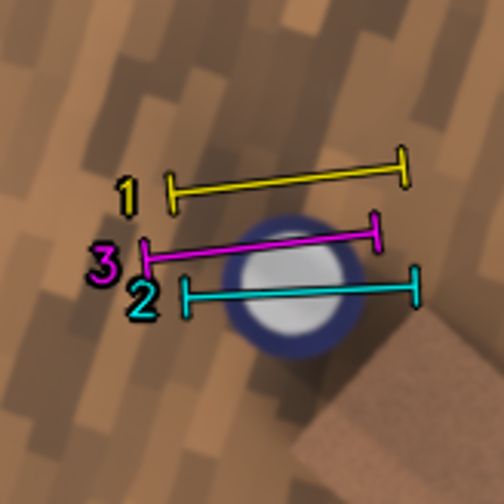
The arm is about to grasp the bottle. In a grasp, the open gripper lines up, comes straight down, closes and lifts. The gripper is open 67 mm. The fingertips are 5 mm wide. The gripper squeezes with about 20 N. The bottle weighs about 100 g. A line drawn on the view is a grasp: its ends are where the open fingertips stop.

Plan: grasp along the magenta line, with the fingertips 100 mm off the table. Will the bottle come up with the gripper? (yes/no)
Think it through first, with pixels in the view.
Open fingertips: (145, 259) and (376, 232)
Way in: clear.
The fingers overlap it by 17 mm from their tips.
They only catch its edge, so the first finger pushes it aside.
Answer: no
